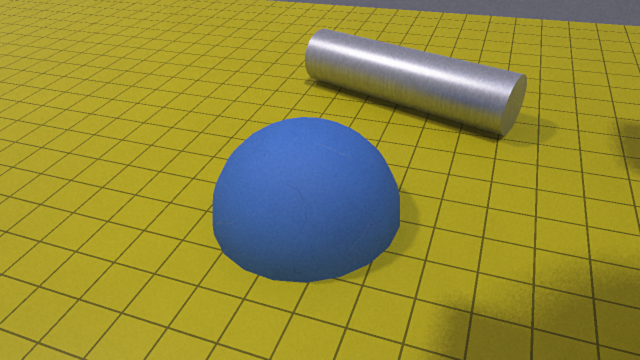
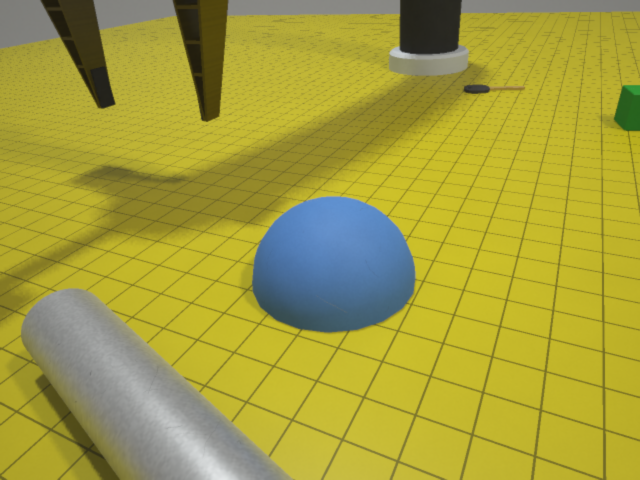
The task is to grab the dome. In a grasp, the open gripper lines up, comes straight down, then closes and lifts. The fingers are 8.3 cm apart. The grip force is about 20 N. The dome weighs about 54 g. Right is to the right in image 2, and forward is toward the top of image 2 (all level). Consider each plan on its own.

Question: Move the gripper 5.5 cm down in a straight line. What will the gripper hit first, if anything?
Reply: The table

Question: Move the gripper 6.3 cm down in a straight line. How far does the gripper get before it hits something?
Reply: About 4.5 cm
